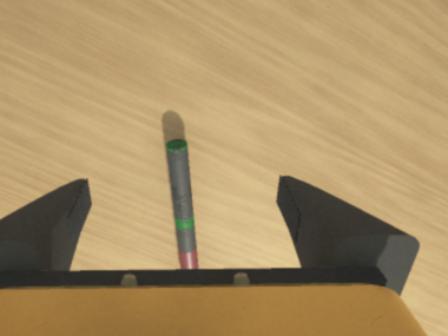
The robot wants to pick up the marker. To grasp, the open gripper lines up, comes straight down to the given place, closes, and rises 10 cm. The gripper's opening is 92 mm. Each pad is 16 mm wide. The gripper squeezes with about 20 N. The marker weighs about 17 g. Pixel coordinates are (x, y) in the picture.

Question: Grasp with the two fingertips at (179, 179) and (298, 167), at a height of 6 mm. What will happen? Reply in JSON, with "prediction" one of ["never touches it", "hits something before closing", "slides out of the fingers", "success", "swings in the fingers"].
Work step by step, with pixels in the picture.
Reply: Way in: a finger hits the marker at (180, 194).
Answer: {"prediction": "hits something before closing"}
